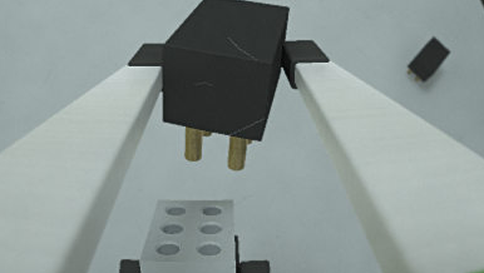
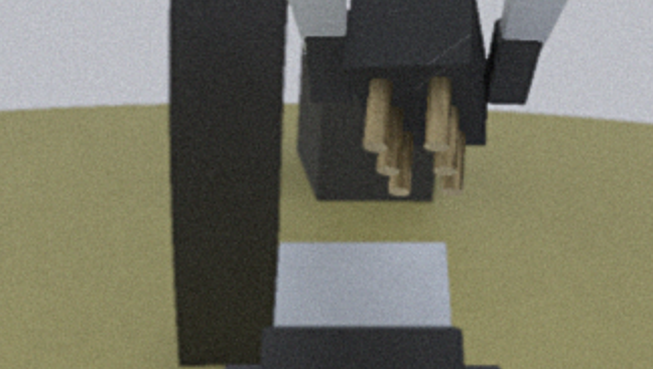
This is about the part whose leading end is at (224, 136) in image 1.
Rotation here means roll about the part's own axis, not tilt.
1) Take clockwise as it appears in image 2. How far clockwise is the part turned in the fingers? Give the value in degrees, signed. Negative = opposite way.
-14
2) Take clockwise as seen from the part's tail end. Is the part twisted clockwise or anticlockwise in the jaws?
clockwise
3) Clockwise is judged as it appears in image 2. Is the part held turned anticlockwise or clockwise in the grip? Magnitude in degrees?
14° anticlockwise
